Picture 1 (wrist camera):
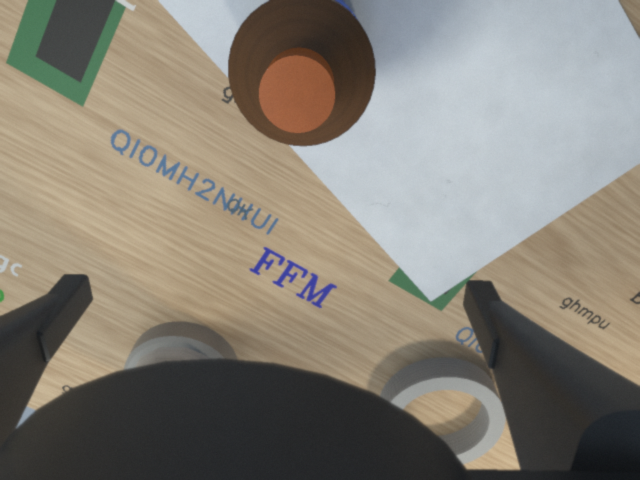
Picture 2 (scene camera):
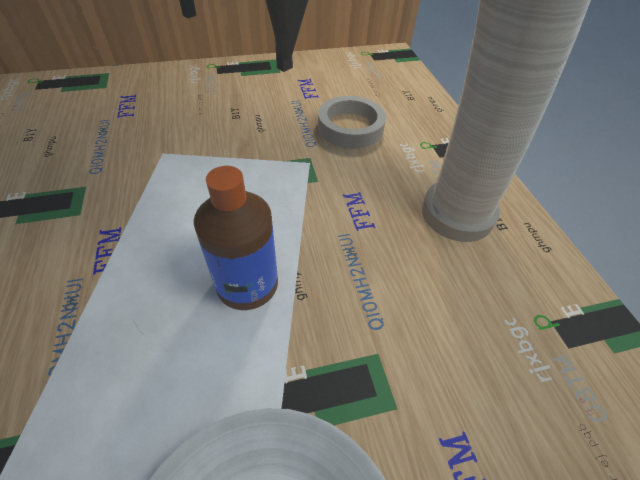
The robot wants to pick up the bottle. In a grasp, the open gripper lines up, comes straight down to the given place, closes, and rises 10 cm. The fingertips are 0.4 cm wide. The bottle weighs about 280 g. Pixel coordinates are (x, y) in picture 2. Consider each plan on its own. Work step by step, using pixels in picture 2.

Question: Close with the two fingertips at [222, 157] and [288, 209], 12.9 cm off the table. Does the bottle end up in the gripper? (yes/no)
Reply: Way in: clear.
Between the pads: nothing. They close 0.9 cm to the side of it.
Answer: no

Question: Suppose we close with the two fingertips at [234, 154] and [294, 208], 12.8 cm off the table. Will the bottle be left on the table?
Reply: Way in: clear.
Between the pads: nothing. They close 1.7 cm to the side of it.
Answer: Yes
